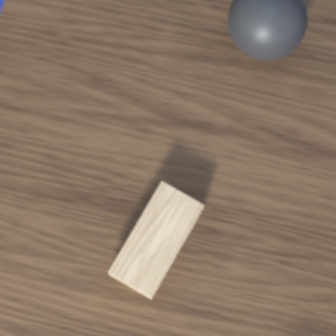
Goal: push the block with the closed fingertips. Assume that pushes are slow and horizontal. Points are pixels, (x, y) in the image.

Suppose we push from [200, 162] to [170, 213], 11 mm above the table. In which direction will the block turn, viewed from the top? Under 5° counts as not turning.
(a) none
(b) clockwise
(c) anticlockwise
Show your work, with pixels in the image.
In the image, it goes mostly down.
The center of mass is at [156, 240].
The push's line passes through the center of mass.
Pushing down, through the center of mass, slides it with almost no turn.
Answer: a
